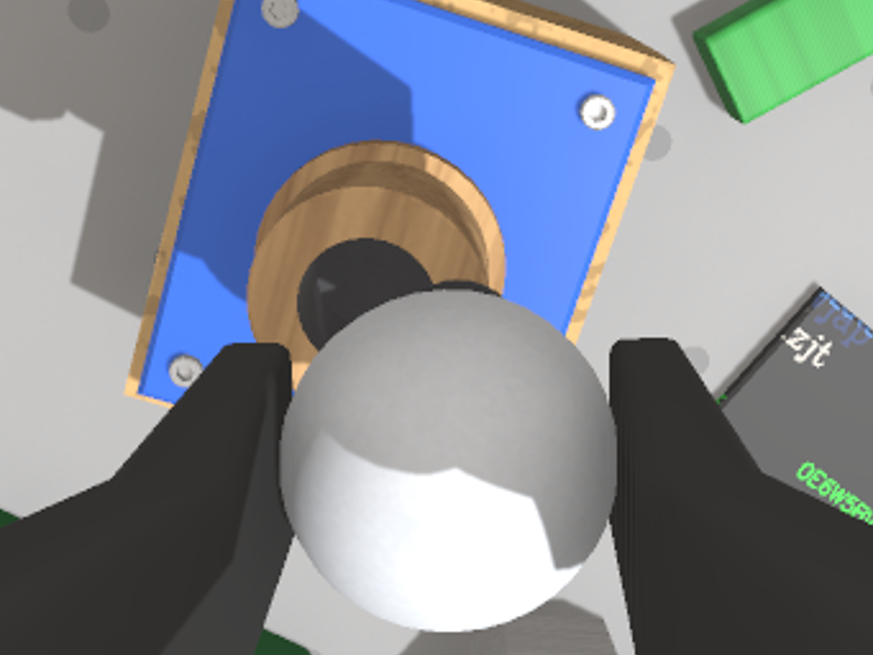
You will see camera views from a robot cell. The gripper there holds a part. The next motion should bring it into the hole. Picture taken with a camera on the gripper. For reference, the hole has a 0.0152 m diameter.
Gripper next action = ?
Move the part 10 mm left and 1 mm toward the camera. Then push it straight in.
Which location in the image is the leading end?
[458, 338]
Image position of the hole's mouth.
[367, 306]
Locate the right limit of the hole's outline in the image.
[435, 320]
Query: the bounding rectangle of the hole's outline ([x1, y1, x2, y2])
[297, 238, 436, 371]
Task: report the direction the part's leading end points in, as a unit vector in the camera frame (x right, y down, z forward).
[-0.02, -0.29, 0.96]
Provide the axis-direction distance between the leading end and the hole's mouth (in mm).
1
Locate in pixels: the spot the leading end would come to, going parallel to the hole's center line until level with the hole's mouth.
[459, 334]
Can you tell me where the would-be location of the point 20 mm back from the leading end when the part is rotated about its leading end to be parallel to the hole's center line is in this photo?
[452, 409]
